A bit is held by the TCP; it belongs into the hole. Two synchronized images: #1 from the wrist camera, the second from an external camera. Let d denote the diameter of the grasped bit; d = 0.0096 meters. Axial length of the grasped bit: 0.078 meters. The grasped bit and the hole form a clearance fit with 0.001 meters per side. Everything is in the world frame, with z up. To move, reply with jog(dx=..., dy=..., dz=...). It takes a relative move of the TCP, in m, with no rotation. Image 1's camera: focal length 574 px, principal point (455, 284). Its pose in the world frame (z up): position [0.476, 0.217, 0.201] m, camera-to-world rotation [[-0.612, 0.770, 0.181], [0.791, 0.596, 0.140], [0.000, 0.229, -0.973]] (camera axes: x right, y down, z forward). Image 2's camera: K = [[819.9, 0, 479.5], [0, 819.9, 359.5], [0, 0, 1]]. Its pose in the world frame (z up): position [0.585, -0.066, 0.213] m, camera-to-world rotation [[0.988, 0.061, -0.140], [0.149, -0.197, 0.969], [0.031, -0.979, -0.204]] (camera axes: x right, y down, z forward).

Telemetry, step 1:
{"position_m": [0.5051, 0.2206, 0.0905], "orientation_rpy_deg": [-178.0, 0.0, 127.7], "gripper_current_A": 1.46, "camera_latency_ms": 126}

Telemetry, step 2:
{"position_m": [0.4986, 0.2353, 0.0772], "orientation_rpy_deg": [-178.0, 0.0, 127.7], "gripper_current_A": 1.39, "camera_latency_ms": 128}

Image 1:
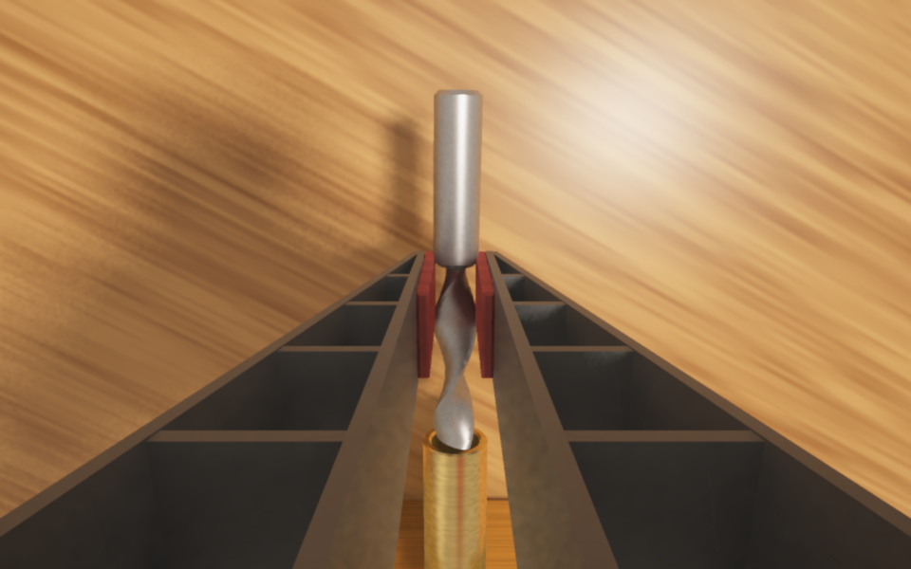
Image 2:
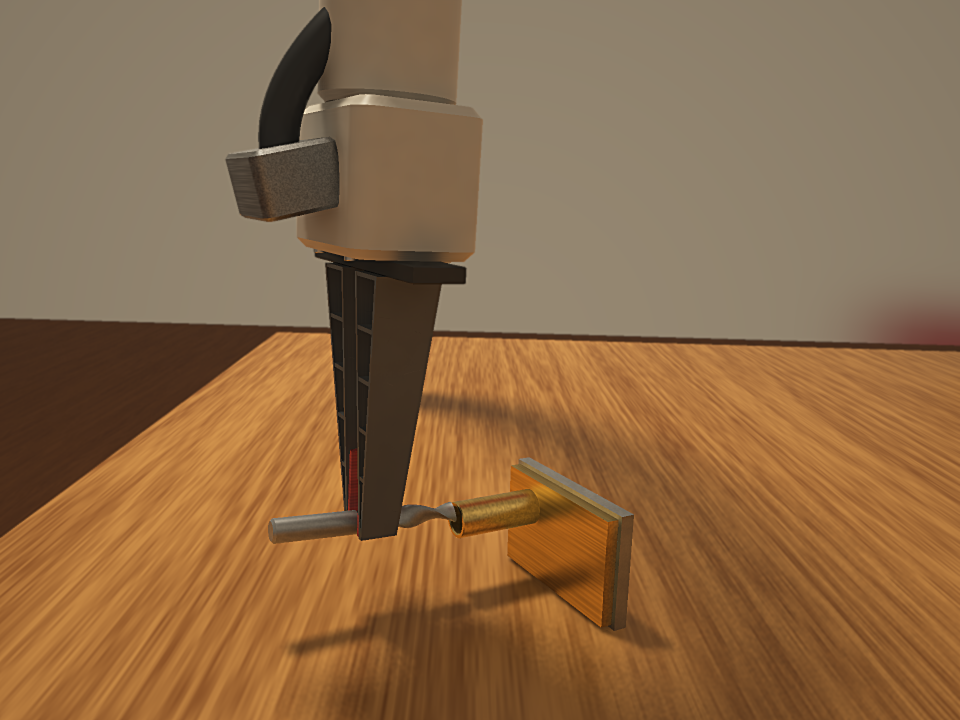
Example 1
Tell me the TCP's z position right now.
0.0772

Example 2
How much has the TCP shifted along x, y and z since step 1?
[-0.0065, 0.0147, -0.0133]

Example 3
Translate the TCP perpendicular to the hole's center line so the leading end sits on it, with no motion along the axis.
jog(dx=-0.0003, dy=0.0003, dz=-0.0044)
